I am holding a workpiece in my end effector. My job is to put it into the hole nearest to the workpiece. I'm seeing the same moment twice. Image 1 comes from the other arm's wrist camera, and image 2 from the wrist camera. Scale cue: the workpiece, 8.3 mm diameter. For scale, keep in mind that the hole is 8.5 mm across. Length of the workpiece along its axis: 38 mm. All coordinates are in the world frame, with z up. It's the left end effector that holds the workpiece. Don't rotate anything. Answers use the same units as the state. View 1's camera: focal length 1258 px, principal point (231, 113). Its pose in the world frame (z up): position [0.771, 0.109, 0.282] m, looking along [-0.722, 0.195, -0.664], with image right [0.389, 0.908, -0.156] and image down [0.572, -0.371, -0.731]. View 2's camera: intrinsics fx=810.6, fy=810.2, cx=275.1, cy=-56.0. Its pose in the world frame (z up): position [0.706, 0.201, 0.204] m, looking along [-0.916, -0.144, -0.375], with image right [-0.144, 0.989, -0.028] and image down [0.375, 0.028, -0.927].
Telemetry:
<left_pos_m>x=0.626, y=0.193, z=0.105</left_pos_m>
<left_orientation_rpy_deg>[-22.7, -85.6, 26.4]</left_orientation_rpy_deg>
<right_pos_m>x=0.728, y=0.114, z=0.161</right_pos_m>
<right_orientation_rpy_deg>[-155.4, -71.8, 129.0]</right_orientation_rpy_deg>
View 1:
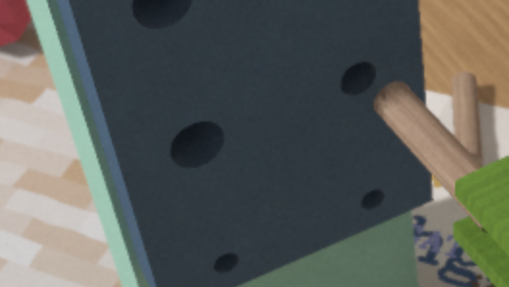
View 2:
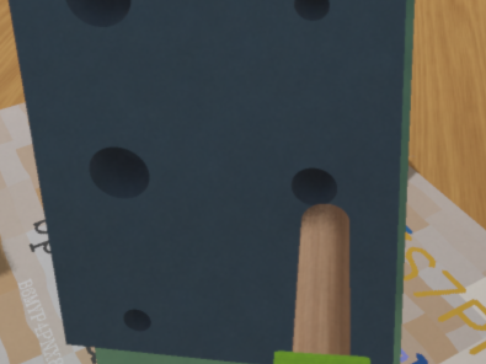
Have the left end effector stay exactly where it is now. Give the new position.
x=0.626, y=0.193, z=0.105
